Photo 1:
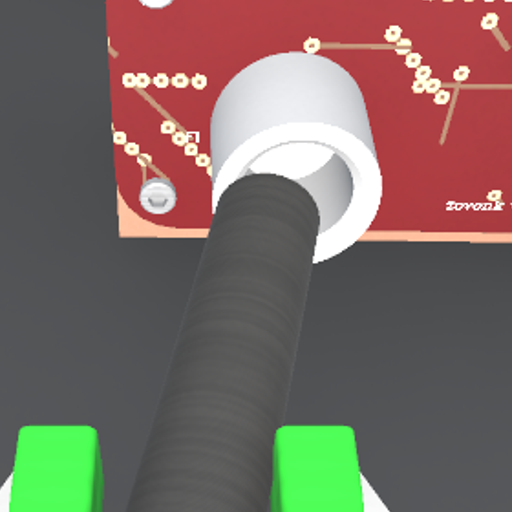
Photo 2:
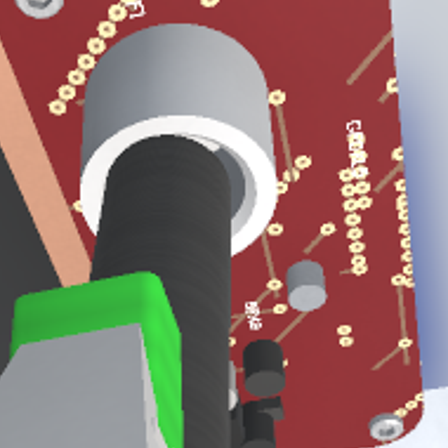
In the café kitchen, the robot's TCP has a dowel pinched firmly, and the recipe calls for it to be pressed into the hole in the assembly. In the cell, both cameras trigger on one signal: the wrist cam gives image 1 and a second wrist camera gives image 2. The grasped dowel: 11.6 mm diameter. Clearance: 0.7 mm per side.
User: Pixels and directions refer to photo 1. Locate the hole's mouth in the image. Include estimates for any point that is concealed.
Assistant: (296, 200)

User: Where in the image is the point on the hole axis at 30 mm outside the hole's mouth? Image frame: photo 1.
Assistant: (320, 400)

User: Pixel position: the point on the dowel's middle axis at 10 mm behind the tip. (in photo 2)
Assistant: (162, 252)

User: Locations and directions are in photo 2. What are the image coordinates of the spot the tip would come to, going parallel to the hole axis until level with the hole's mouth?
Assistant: (167, 170)

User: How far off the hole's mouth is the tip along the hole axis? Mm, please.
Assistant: 3.2 mm

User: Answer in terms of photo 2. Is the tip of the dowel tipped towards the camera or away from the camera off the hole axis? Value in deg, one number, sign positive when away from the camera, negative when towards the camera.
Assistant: +11

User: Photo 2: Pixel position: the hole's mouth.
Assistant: (178, 197)

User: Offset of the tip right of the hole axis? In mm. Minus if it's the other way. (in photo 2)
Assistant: -1.0

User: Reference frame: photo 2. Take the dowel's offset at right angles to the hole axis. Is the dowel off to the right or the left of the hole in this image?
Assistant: The left

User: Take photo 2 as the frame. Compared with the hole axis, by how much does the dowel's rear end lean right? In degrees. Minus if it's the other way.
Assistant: -3

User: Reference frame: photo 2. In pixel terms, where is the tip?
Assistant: (167, 193)

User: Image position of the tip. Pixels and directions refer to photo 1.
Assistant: (267, 219)

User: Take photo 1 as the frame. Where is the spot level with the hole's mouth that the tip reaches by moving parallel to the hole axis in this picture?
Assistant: (265, 201)

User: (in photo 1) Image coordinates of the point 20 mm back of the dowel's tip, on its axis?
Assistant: (236, 346)

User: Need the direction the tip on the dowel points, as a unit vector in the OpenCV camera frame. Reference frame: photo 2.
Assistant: [0.06, -0.68, 0.73]

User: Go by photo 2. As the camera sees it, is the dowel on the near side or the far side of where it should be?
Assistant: the near side
